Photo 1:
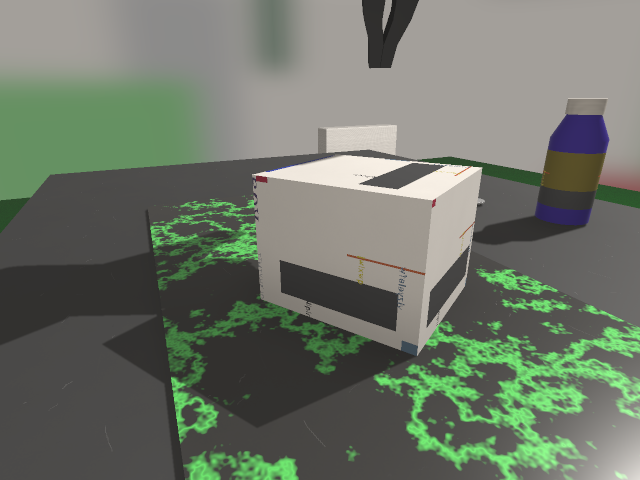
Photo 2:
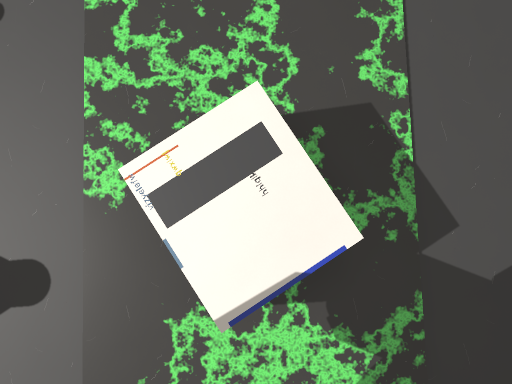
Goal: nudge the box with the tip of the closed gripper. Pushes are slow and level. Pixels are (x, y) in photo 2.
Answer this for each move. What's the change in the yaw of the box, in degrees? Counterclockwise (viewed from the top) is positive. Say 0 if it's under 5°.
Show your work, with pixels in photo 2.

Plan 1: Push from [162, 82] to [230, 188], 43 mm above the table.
Center of mass: [242, 207]
The line of the push goes through the center of mass.
That leaves almost no lever to turn it.
Answer: 0
